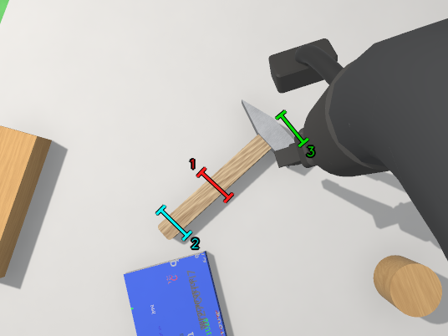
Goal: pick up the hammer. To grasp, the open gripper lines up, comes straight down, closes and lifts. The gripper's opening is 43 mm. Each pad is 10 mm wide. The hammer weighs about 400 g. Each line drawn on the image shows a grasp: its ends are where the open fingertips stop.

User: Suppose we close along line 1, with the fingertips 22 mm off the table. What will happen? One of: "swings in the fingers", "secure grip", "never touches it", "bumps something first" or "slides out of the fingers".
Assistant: never touches it
